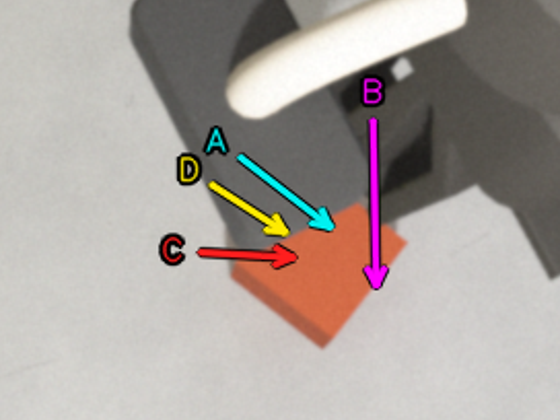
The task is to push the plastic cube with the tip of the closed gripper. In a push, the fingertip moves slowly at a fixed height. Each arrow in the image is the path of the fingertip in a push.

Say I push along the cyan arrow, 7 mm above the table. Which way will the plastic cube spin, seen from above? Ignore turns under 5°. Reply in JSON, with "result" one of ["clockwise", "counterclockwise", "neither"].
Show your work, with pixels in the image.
The push goes from (240, 157) to (329, 226).
In the image, it goes mostly right.
The center of mass is at (316, 260). Projected to the push's height, it's at (312, 265).
The push's line passes above the center of mass.
Pushing right, above the center of mass, turns it clockwise.
Answer: {"result": "clockwise"}
